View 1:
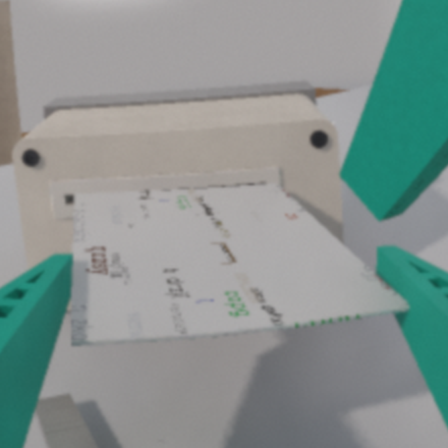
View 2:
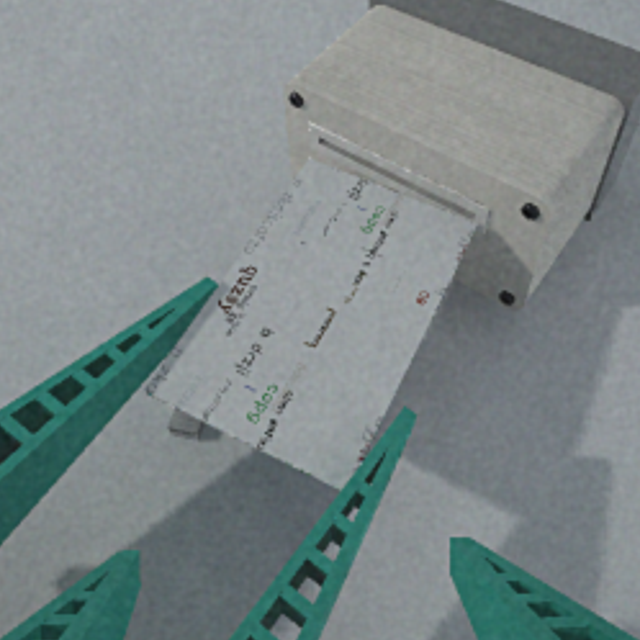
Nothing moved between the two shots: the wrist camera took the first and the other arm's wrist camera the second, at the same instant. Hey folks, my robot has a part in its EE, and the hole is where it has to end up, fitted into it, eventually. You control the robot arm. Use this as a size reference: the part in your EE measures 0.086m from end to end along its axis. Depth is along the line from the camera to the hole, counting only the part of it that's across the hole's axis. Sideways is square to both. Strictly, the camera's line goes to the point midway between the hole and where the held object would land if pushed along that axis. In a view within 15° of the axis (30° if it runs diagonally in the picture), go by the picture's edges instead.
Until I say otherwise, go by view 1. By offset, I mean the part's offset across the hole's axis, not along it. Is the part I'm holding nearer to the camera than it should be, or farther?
It's nearer than it should be.

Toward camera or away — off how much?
3.8 mm toward the camera.

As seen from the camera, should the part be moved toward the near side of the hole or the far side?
far

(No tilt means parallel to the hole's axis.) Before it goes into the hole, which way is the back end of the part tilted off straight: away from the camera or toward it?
The back end is tilted 2° toward the camera.

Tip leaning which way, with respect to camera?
Away from the camera.

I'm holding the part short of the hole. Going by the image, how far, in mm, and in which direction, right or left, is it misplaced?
3.1 mm, right

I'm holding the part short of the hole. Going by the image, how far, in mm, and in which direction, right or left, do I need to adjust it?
3.1 mm, left

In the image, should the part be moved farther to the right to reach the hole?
No

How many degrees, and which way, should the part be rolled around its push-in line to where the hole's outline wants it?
3° counterclockwise.

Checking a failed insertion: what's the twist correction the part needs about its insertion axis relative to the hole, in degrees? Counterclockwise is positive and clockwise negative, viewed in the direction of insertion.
3°

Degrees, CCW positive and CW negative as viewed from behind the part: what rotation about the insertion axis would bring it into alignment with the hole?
3°

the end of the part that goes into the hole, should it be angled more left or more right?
right
